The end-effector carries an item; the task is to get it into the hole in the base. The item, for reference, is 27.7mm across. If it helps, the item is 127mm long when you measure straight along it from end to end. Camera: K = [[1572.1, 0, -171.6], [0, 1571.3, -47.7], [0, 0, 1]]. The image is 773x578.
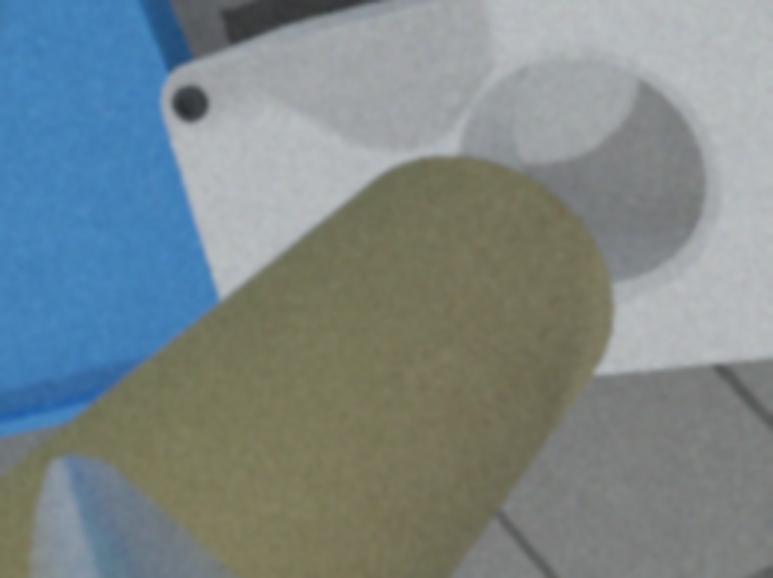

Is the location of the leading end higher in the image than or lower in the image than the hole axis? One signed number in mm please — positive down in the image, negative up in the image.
1.1

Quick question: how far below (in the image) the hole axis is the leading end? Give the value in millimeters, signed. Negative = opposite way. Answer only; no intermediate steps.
1.1

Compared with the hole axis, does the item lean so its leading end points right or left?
right

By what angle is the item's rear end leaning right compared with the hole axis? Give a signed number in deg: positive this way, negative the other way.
-2

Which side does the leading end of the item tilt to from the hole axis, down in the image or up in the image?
up

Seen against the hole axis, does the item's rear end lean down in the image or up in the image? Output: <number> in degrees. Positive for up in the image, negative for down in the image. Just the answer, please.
-5
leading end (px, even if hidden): (475, 277)
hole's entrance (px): (573, 174)
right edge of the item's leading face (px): (598, 304)
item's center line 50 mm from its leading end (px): (267, 495)
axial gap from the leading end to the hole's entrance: 42.3 mm
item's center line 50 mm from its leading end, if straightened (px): (285, 450)
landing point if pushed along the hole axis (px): (576, 184)
